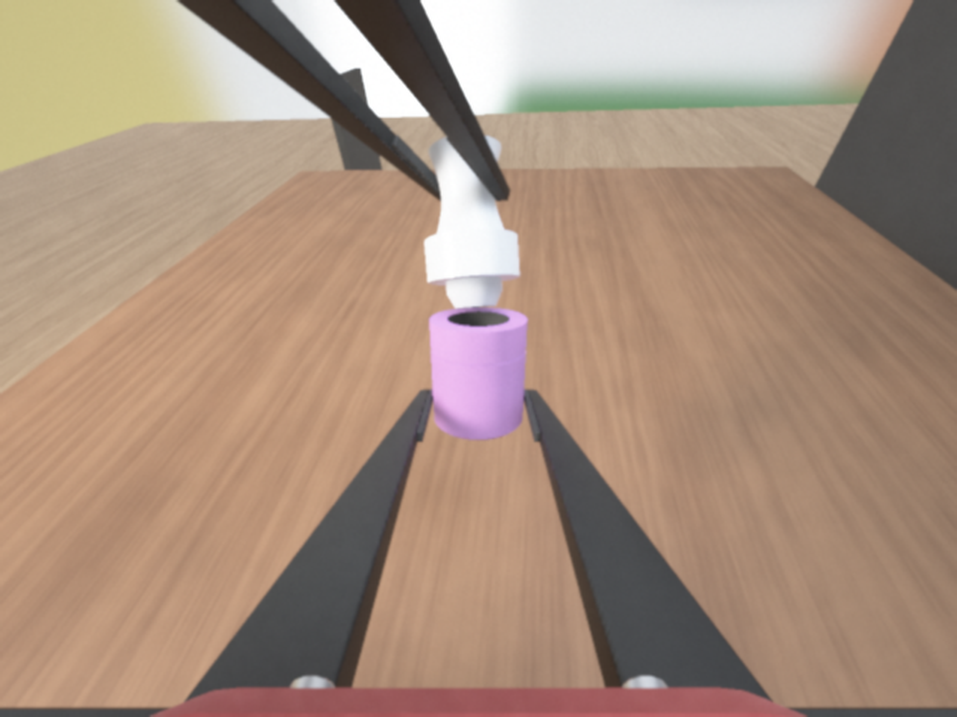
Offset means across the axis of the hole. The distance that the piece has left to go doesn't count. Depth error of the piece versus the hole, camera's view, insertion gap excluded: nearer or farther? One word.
farther

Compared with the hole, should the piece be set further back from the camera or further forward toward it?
Further forward

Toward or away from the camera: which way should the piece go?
Toward the camera

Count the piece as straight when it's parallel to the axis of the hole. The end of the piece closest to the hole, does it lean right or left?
It leans right.

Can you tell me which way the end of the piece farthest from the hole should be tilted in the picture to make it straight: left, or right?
Right

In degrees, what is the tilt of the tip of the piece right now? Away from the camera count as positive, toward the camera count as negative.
-15°

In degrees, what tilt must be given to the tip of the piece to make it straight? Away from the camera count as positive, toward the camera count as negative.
+15°

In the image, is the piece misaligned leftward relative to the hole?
Yes

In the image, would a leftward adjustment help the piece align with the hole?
No

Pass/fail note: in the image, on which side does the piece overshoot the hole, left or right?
Left
